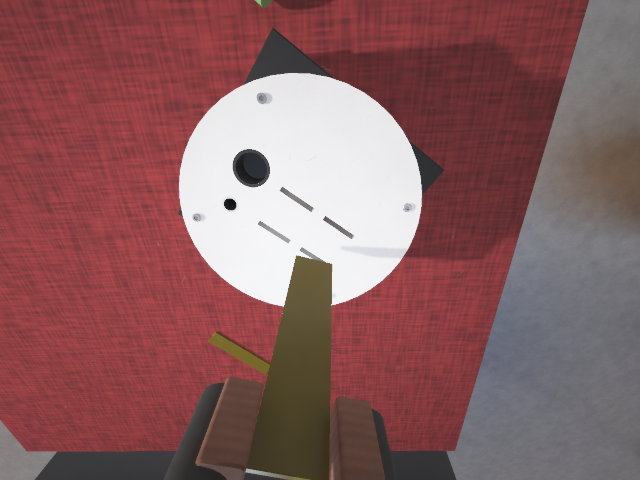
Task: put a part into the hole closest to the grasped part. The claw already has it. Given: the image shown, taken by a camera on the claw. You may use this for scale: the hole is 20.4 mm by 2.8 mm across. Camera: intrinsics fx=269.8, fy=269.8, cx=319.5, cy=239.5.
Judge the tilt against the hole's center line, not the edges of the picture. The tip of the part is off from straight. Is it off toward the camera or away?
toward
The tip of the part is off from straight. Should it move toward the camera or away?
away
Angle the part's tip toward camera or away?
away
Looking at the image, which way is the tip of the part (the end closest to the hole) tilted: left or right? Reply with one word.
right
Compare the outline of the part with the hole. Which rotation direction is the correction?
Clockwise
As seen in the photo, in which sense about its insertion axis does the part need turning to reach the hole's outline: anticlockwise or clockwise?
clockwise
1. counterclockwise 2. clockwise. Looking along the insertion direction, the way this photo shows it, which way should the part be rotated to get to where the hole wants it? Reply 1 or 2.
2
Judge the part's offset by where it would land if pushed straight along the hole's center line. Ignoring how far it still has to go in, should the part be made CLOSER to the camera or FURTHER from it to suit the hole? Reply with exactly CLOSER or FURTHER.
FURTHER
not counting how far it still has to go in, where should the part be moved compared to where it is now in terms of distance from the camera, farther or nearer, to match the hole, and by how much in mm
farther, 4.4 mm
